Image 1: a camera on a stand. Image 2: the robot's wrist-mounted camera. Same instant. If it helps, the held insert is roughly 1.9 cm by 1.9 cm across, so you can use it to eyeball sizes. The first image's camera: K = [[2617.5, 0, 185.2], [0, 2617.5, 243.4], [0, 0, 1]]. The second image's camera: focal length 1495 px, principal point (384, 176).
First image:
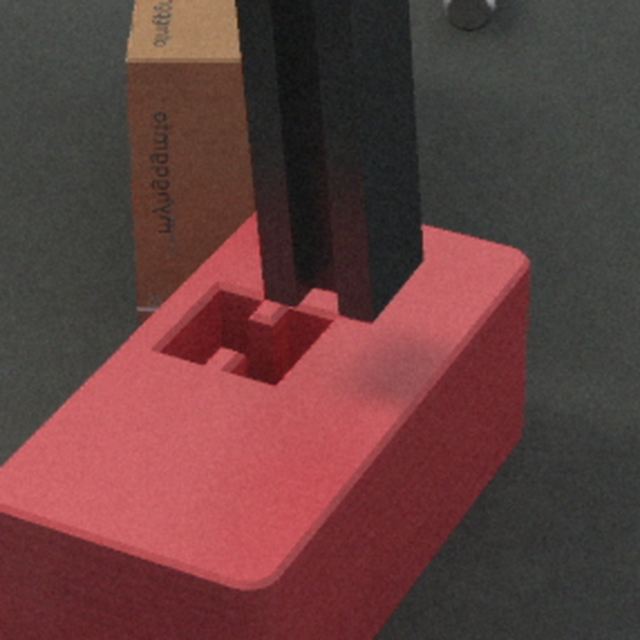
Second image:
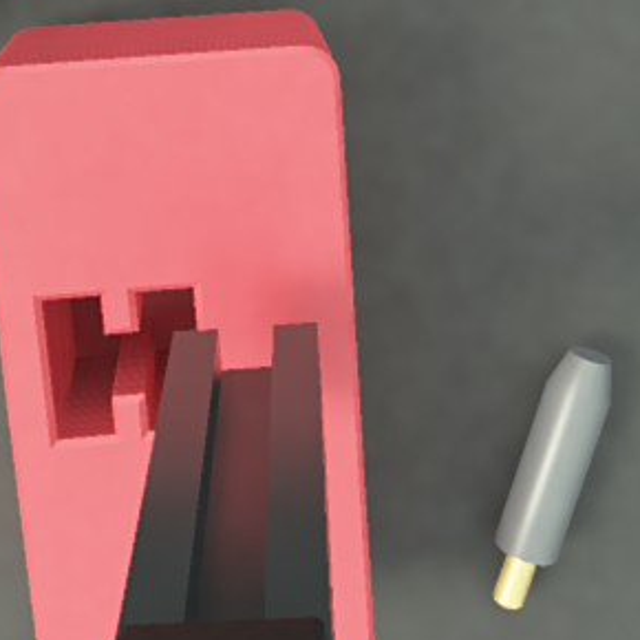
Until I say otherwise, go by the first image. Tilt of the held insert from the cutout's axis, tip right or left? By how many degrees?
Right, 3.9°
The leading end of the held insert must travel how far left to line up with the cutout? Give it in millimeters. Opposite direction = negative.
16.0
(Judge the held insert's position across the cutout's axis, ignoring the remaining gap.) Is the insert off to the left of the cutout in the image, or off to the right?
It's off to the right.
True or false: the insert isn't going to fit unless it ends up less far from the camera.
False
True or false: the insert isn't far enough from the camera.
True
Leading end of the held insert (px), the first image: (345, 286)
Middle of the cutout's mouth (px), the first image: (246, 331)
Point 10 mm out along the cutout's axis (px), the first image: (245, 281)
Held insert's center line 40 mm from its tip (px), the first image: (327, 65)
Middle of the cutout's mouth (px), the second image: (124, 366)
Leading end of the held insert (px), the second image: (251, 388)
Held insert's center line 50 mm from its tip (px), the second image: (239, 592)
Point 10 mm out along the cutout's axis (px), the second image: (121, 393)
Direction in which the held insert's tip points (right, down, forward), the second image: [-0.06, -0.29, 0.96]
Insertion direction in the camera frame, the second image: [-0.11, -0.25, 0.96]
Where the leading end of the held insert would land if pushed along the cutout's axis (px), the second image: (248, 351)
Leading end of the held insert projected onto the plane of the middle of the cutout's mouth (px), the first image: (345, 357)
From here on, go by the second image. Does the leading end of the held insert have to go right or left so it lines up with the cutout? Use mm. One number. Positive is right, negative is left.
-17.6
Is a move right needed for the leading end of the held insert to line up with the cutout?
No
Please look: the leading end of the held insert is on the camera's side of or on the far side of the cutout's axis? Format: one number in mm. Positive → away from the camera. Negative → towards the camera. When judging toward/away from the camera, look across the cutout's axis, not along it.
-2.6
